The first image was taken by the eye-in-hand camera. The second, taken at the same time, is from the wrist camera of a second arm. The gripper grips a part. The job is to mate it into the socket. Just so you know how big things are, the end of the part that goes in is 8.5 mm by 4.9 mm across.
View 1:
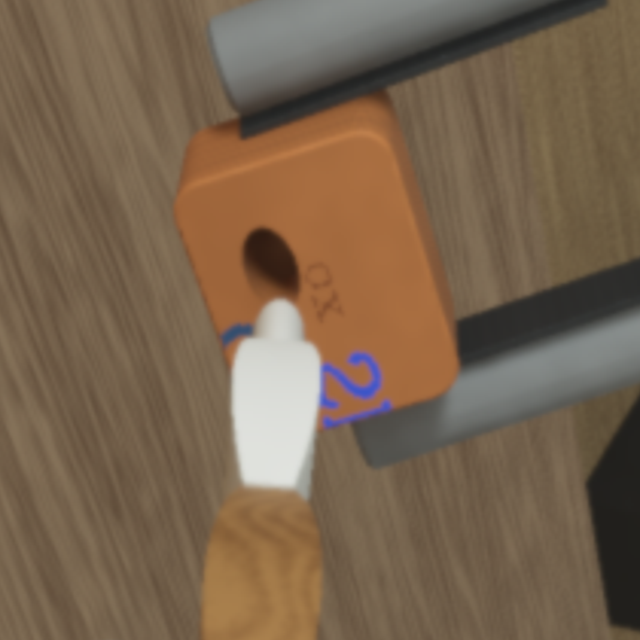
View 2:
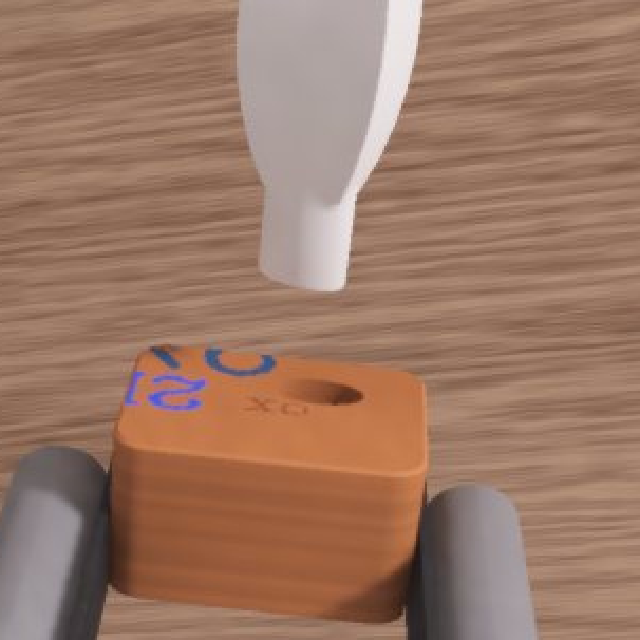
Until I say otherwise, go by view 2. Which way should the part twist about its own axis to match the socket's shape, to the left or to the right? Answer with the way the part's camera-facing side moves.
right
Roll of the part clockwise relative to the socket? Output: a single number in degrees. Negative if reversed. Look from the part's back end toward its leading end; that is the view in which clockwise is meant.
23
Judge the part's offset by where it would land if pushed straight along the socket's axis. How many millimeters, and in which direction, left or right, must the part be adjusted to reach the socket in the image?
2.7 mm, right
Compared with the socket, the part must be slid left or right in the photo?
Right
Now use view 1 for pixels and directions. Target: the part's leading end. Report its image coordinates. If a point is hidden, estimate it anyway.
(277, 341)
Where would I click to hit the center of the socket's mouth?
(271, 269)
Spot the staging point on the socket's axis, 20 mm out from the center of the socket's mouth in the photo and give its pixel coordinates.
(263, 354)
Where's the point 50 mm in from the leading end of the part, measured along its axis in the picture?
(259, 606)
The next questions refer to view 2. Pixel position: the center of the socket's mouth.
(318, 391)
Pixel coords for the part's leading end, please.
(300, 277)
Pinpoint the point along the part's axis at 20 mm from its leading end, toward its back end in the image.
(325, 54)
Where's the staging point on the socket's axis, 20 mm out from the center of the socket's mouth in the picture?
(341, 187)
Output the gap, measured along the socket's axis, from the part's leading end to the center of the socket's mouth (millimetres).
11.3 mm
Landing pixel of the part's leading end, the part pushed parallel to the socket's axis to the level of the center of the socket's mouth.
(289, 389)
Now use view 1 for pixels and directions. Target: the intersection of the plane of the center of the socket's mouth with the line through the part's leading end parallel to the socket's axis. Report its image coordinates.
(281, 294)
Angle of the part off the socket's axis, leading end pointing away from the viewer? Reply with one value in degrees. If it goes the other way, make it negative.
0
